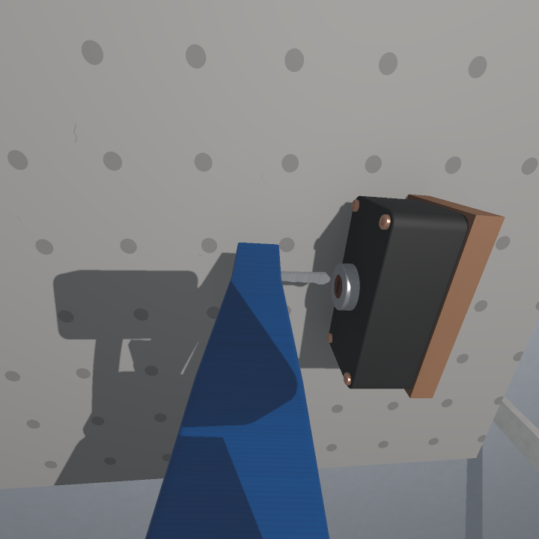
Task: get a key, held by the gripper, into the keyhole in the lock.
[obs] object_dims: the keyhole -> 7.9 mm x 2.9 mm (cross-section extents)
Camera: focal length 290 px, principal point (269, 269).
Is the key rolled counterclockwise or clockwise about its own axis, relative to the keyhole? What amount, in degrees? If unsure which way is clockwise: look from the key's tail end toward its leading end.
Can't tell exactly from this view: probably between 29° clockwise and 7° counterclockwise. A closer look or another angle would help.
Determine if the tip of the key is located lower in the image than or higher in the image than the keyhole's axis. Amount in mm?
higher, 4.1 mm
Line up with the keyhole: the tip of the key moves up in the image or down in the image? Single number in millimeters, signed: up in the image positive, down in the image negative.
-4.1
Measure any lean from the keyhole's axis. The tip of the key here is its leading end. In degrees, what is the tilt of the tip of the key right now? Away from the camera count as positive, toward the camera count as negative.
+11°
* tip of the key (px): (329, 278)
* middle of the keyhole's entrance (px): (338, 286)
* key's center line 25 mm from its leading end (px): (287, 277)
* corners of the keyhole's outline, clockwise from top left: (338, 279), (340, 281), (337, 294), (336, 291)
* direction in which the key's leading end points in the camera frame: [0.96, 0.03, 0.29]
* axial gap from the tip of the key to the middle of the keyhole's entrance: 4.5 mm
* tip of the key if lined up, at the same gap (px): (330, 286)
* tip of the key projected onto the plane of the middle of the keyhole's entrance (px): (336, 279)
